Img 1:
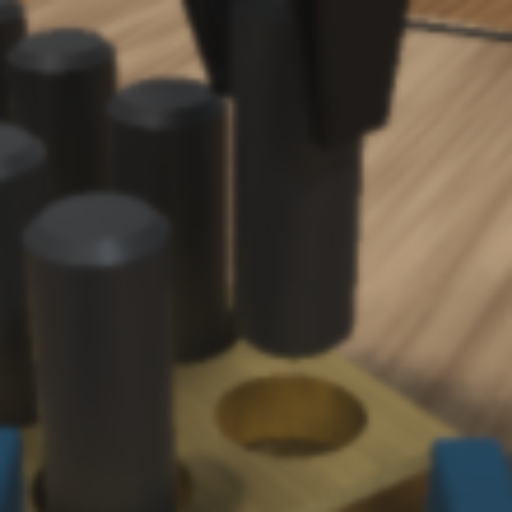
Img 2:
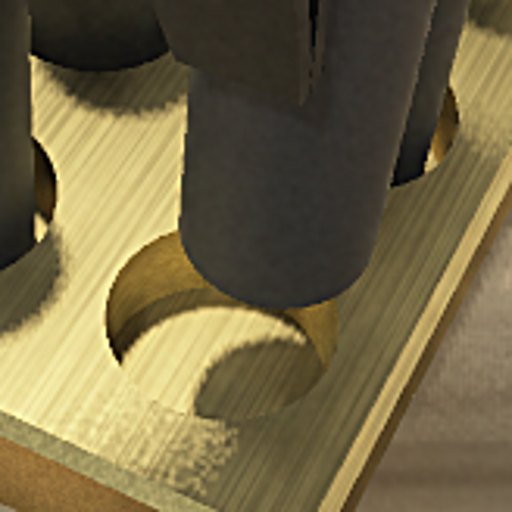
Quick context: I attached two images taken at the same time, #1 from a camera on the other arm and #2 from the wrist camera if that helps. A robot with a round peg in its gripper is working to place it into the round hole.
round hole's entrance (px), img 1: (290, 414)
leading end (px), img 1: (292, 335)
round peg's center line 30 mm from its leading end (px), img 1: (297, 129)
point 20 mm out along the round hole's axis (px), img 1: (293, 285)
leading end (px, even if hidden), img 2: (275, 239)
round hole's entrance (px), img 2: (223, 318)
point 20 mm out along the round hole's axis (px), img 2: (240, 185)
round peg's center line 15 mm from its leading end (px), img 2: (293, 131)
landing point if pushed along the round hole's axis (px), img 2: (265, 303)
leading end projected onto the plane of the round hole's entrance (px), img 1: (290, 398)

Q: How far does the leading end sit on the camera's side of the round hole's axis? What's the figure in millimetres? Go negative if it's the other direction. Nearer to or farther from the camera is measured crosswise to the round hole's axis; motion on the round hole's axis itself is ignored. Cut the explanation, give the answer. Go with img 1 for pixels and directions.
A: -4.2

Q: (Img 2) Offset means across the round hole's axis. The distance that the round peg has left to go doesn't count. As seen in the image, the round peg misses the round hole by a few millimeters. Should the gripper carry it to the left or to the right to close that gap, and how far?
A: To the left, 3.5 mm

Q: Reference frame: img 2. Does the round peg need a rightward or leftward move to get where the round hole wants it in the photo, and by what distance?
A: Leftward, 3.5 mm

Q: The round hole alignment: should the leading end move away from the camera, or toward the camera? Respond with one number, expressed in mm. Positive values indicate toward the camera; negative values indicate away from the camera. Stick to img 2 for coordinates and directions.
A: 2.3
